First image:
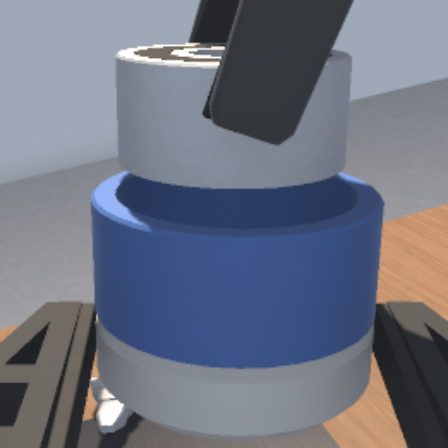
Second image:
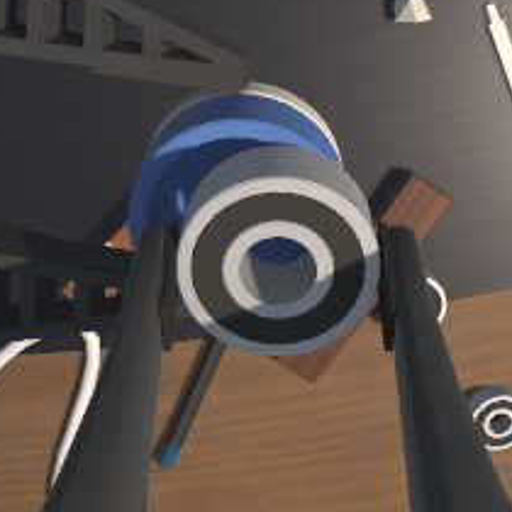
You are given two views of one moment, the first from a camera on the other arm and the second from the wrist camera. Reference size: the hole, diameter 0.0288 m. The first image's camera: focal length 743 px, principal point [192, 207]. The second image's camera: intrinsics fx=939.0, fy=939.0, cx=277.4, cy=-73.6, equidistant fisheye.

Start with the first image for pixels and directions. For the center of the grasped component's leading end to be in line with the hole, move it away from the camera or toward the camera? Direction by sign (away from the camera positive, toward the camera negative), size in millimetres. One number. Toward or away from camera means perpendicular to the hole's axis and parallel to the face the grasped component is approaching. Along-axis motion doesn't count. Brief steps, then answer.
The first image: leading end at [230, 159], hole at [236, 190]
The second image: leading end at [277, 233], hole at [238, 225]
Let g be the gap along the axis, d the offset away from the first image's camera, and s the offset to the right in the first image
s ≈ -0.7 mm
In the first image it looks 3.9 mm out along the axis: 0.96 g + 0.27 d = 3.9
In the second image it looks 6.0 mm across the axis (right is positive): 1.0 d - 0.05 s = 6.0
Solving: g = 2.4 mm, d = 6.0 mm
Answer: -6.0
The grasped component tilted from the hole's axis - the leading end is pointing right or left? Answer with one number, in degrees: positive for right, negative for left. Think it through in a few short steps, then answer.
Leading end at [230, 159]
10 mm back along its center line: [232, 79]
If it were straight, that would be at [232, 79]
The difference has a component of 0.0 px right
At about 8.2 px/mm, that's 0.0 / 8.2 = 0.0 mm
Its rear end leans asin(0.0 / 10) = 0° that way
Answer: 0
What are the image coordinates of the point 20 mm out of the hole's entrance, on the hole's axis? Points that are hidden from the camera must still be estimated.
[239, 17]
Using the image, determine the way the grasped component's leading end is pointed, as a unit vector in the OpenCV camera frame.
[0.00, 0.96, 0.29]
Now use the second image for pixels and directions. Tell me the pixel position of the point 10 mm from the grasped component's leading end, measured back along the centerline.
[277, 261]
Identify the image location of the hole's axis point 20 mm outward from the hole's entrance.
[233, 284]
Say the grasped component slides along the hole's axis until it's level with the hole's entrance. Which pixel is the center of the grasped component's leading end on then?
[277, 226]
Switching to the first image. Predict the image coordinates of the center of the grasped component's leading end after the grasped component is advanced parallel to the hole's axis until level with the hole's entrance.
[230, 177]
